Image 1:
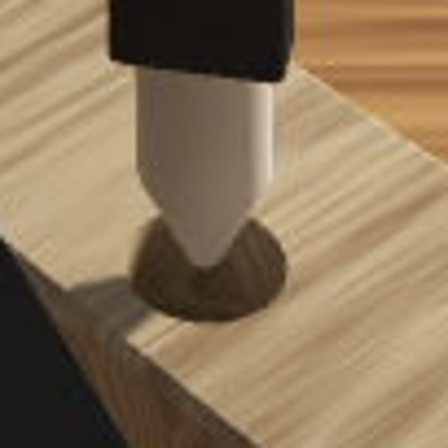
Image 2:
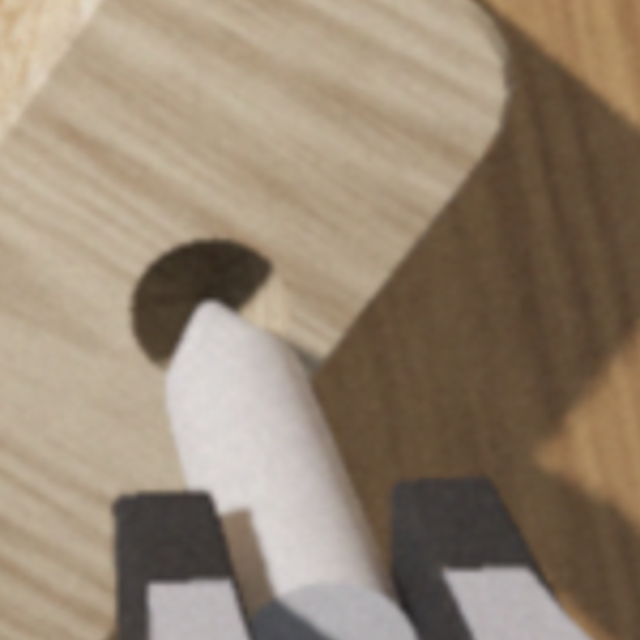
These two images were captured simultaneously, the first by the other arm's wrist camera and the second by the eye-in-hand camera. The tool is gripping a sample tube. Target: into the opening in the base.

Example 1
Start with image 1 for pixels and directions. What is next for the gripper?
It's lined up and straight, so slide it straight in.
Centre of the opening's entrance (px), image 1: (204, 263)
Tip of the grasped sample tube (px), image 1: (204, 255)
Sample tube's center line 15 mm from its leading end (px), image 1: (204, 126)
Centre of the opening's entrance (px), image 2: (209, 311)
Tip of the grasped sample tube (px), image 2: (211, 317)
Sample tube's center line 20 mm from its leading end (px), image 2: (262, 471)
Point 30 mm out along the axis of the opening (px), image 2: (291, 560)
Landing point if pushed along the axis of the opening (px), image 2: (209, 311)
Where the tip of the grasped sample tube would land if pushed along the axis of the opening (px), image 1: (204, 263)
